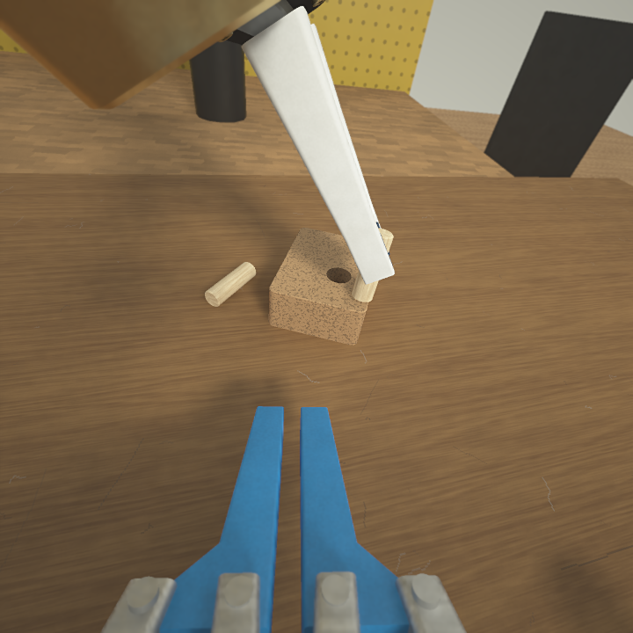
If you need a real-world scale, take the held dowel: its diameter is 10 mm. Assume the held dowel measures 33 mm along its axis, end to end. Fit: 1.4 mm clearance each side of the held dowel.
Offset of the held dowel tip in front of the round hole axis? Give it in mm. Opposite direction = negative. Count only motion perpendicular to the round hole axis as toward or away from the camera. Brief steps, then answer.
Lower end at (361,297), round hole at (338,275)
Gap along the axis ≈ 0.8 mm
Pushed straight in, it lands at (361,298)
Its miss has a component of 17.7 px toward the viewer
Scale that way ≈ 1.26 px/mm
Offset = 17.7 / 1.26 = 14.0 mm
Answer: +14.0
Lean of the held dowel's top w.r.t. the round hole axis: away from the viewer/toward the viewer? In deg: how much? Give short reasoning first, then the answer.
Lower end at (361,297)
30 mm back along its center line: (380,238)
If it were straight, that would be at (376,242)
The difference has a component of 5.5 px away from the viewer
At about 1.22 px/mm, that's 5.5 / 1.22 = 4.5 mm
Its top leans asin(4.5 / 30) = 9° that way, so its lower end points toward the viewer
Answer: 9 deg away
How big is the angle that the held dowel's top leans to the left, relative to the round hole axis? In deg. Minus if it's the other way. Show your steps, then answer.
Lower end at (361,297)
30 mm back along its center line: (380,238)
If it were straight, that would be at (376,242)
The difference has a component of 3.3 px to the right
At about 2.42 px/mm, that's 3.3 / 2.42 = 1.4 mm
Its top leans asin(1.4 / 30) = 3° that way, so its lower end points to the left
Answer: -3
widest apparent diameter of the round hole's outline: 25 px
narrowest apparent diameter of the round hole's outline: 15 px
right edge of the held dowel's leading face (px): (370,299)
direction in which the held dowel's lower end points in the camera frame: [-0.18, 0.80, 0.58]
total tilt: 9 deg
